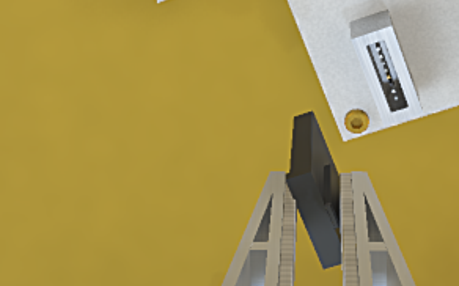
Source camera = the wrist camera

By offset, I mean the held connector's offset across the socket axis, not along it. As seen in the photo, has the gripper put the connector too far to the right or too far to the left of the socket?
It has put it too far to the left.

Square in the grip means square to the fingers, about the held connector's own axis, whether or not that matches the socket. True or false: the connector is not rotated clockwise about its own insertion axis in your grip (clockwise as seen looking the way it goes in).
True

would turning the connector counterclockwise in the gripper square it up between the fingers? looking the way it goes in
no

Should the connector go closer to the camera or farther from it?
Closer
